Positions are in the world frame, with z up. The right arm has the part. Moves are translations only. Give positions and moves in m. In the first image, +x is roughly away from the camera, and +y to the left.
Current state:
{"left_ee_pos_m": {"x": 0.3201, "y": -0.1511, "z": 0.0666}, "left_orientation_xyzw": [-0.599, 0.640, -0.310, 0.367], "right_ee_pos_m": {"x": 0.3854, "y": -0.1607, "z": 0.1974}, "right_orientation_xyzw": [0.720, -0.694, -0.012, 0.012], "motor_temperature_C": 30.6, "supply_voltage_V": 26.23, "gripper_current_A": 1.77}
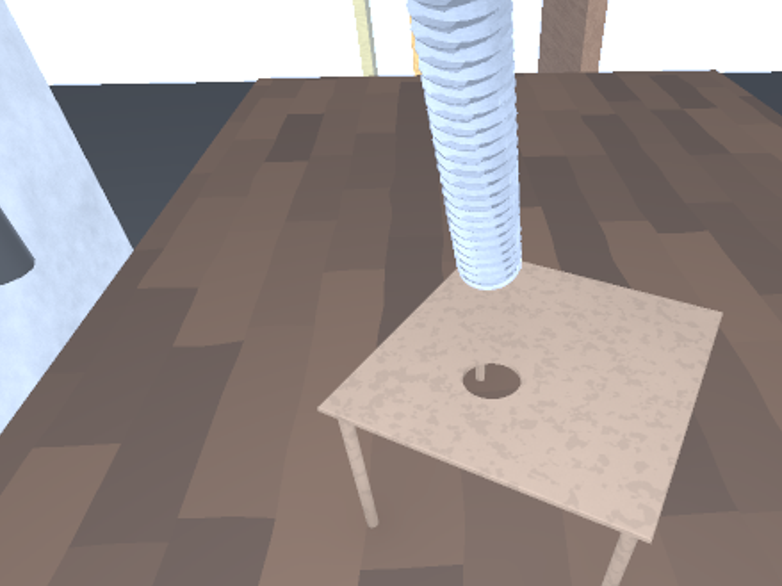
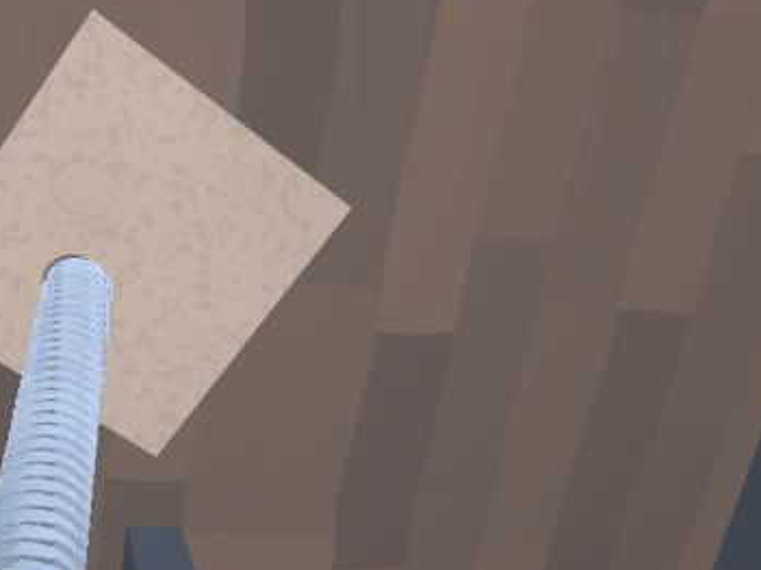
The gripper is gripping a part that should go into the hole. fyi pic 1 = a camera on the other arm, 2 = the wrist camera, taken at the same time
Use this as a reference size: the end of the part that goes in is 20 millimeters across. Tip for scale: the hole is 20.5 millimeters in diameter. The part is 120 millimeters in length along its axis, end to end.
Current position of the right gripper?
{"x": 0.3854, "y": -0.1607, "z": 0.1974}
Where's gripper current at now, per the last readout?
1.77 A
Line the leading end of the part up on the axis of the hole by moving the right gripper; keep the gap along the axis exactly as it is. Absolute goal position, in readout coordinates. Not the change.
{"x": 0.3752, "y": -0.1615, "z": 0.1974}
